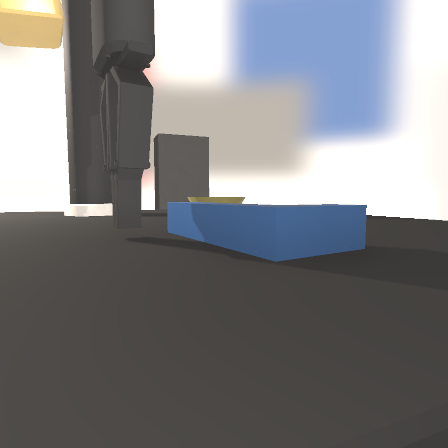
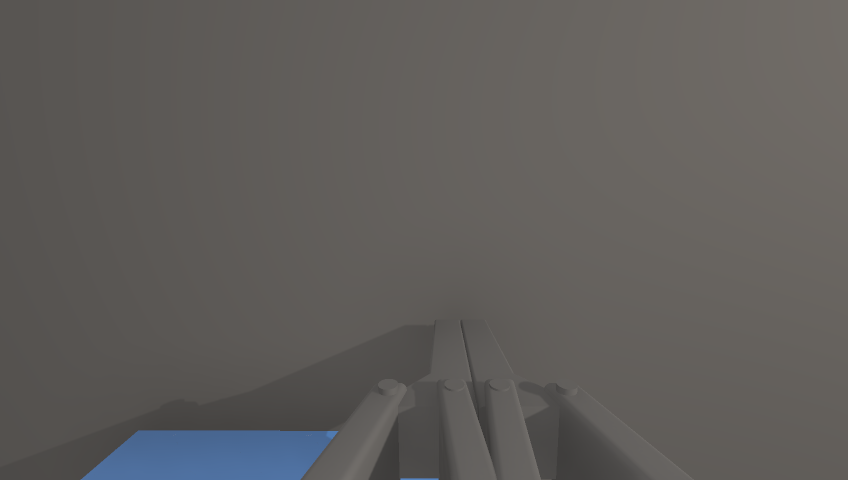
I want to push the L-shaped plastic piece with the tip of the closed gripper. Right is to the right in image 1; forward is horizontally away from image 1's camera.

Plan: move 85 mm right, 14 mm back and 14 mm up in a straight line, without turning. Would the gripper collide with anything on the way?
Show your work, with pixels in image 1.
Path of the gripper's tip: (127, 227) to (235, 210)
Height above the table: 8 mm to 23 mm
After 44 mm, a finger hits the L-shaped plastic piece at (190, 218).
Answer: Yes.
